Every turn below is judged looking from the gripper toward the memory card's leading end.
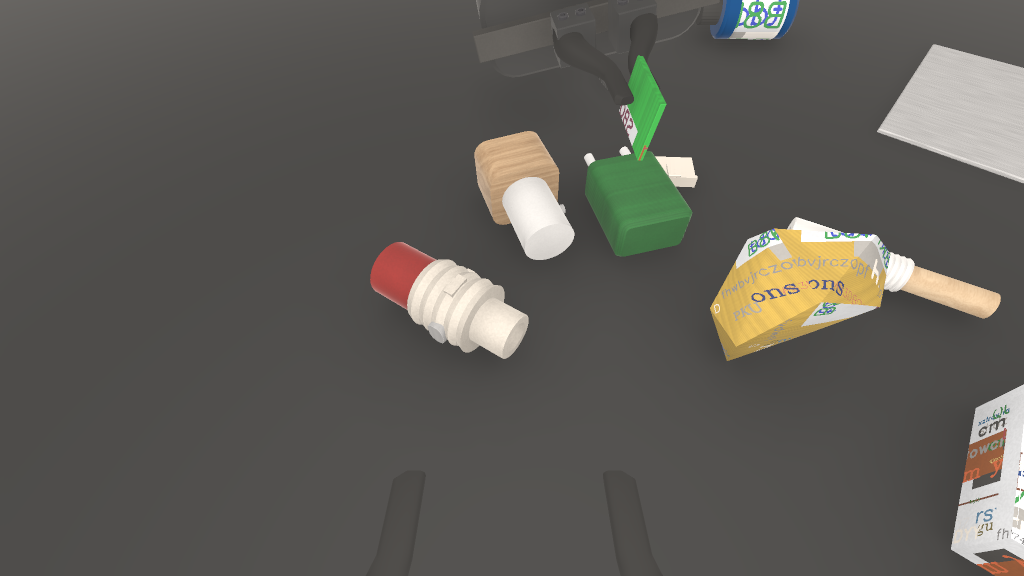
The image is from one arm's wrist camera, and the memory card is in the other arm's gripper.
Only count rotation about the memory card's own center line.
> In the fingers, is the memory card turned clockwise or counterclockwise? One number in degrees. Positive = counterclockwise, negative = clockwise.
+17.0

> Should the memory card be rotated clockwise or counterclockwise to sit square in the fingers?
Clockwise
